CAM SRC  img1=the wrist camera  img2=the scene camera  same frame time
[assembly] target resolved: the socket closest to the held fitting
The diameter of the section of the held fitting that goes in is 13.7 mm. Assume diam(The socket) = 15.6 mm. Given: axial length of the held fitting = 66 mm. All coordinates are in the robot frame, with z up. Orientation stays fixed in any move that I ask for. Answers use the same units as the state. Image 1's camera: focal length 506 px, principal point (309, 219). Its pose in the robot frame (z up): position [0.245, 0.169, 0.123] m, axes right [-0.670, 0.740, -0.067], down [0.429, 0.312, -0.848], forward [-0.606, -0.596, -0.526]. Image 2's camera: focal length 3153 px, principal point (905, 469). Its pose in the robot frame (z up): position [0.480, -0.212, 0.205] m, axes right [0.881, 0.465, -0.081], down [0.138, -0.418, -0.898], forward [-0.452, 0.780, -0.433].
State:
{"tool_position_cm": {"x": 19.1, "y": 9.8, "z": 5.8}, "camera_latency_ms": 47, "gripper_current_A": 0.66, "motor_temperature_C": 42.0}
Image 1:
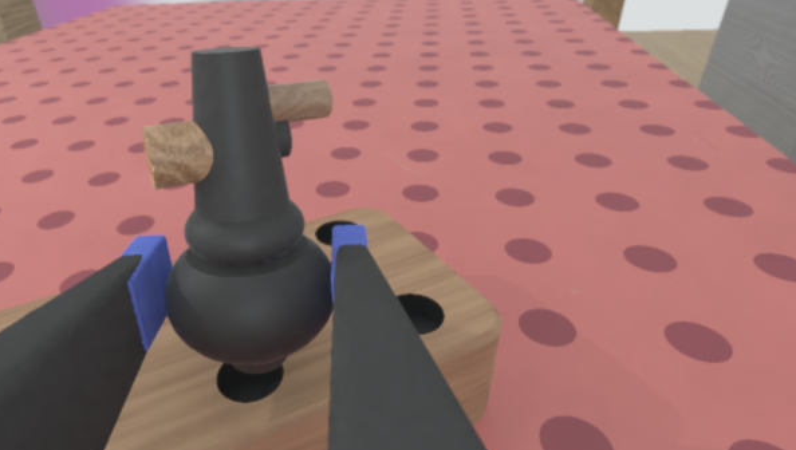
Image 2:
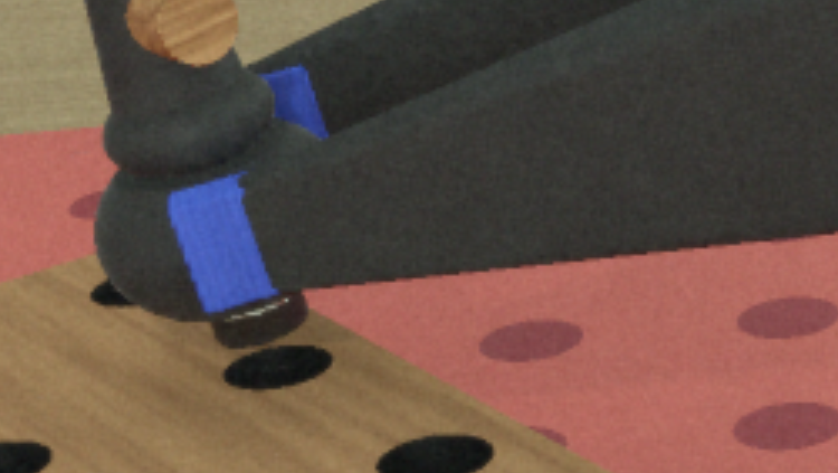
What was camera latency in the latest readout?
47 ms
